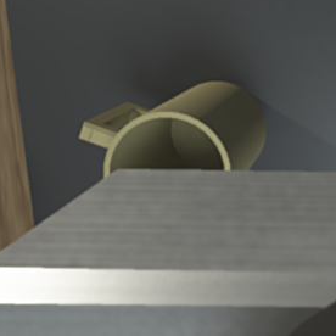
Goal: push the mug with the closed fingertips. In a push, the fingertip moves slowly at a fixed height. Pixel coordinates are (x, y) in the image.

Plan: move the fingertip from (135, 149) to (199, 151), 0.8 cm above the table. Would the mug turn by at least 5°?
Yes.
